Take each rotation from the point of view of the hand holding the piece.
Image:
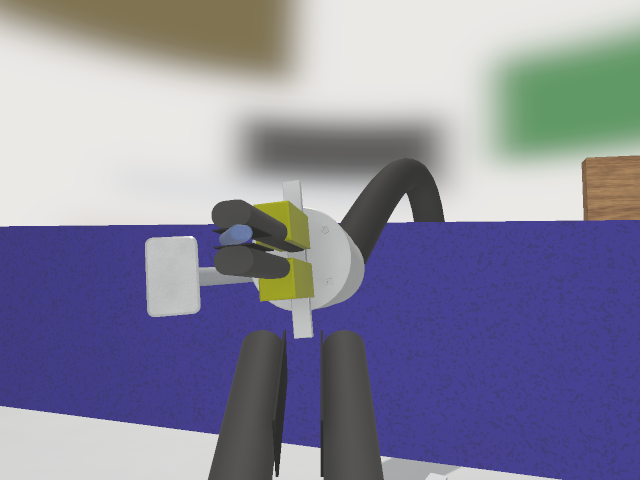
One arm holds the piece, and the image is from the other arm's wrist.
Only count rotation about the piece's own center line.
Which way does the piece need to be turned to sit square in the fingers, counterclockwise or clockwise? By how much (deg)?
6° clockwise
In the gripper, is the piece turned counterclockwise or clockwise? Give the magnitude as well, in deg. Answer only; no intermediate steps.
6° counterclockwise
